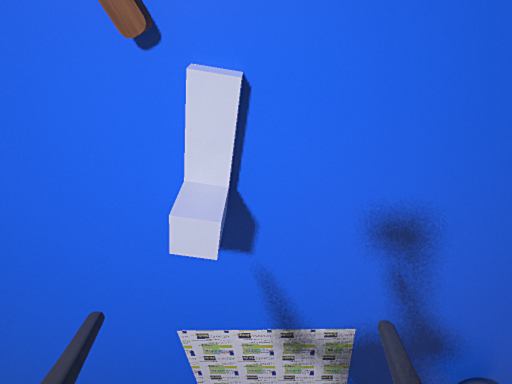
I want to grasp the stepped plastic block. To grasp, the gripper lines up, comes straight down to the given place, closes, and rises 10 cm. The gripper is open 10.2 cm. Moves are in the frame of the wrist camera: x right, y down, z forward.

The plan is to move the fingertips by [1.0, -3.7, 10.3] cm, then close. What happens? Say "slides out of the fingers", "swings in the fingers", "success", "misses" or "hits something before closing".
hits something before closing

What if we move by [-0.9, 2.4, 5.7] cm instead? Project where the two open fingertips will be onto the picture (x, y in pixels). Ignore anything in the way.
[138, 317] and [321, 323]

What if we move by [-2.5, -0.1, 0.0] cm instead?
[38, 312] and [310, 321]

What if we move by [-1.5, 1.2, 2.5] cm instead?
[97, 320] and [322, 328]
